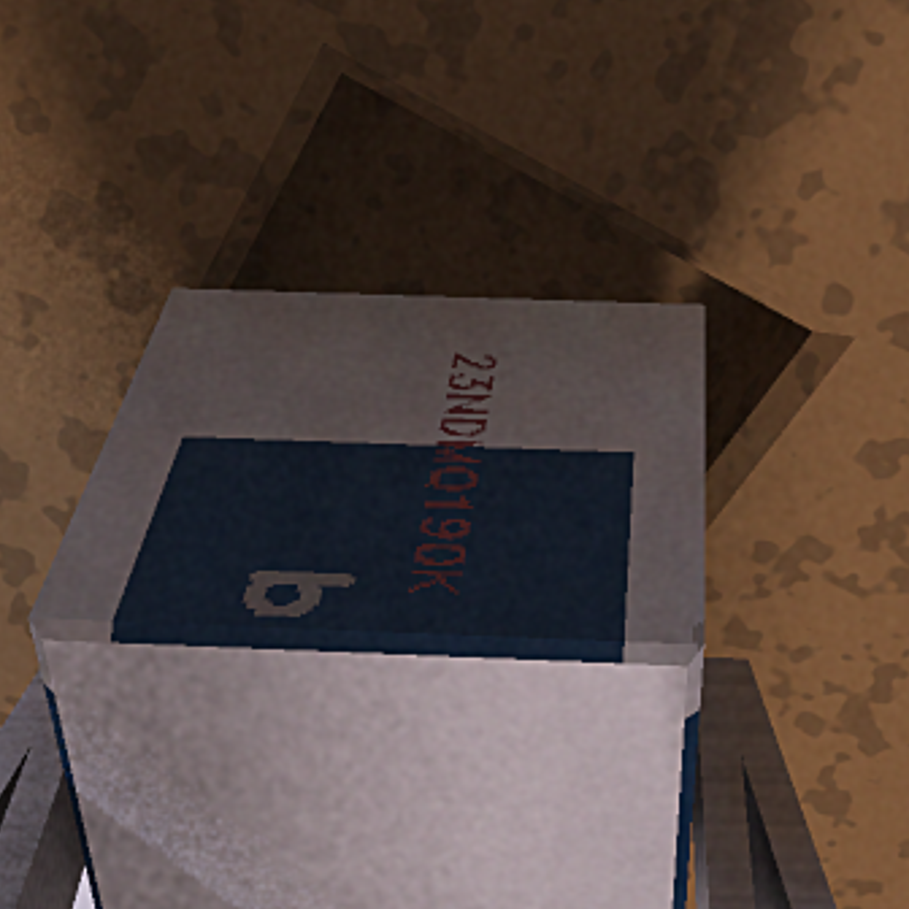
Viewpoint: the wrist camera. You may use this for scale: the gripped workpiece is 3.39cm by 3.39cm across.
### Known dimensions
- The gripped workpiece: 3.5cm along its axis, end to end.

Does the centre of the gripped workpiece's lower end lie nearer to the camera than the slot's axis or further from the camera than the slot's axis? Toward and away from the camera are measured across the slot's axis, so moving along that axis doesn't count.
further
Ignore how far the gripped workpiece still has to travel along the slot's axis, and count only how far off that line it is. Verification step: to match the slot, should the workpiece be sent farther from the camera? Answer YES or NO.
NO
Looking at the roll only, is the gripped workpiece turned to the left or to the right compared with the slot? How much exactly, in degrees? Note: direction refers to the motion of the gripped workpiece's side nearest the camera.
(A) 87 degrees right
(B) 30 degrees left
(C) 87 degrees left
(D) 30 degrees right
B
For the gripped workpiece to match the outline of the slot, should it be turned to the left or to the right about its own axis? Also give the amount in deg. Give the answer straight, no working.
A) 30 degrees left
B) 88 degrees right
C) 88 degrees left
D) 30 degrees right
D
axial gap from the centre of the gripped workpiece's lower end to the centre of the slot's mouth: 7.4 mm
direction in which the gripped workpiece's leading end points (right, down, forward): [0.06, -0.65, 0.76]
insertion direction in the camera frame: [0.03, -0.63, 0.77]
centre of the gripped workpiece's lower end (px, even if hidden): (447, 508)
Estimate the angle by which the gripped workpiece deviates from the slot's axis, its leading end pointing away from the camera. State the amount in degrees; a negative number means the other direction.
-1
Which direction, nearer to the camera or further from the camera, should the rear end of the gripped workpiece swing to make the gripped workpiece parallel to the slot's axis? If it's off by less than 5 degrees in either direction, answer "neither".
neither
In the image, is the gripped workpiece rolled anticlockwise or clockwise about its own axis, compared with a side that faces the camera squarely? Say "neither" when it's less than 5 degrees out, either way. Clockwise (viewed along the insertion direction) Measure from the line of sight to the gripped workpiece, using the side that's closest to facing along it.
anticlockwise
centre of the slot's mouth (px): (456, 424)
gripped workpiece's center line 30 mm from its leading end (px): (392, 812)
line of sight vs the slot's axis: 32 degrees
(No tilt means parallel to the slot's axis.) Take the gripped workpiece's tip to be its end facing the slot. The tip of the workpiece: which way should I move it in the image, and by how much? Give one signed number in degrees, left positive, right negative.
2°
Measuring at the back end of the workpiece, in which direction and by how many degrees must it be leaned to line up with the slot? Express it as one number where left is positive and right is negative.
-2°
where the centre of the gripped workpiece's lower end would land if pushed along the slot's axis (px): (453, 450)
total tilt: 2 degrees
